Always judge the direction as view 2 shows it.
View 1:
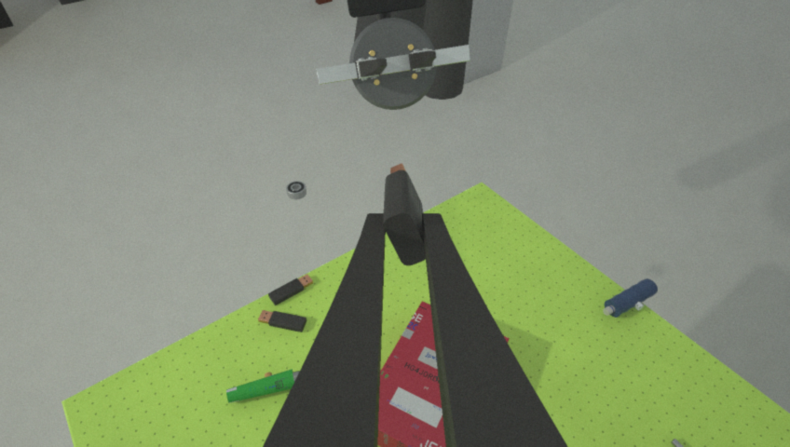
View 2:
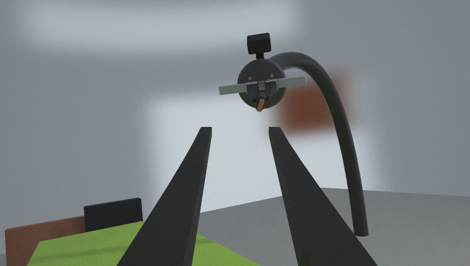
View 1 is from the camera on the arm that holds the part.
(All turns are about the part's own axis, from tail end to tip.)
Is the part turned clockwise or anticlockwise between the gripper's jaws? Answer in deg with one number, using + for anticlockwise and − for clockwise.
-24
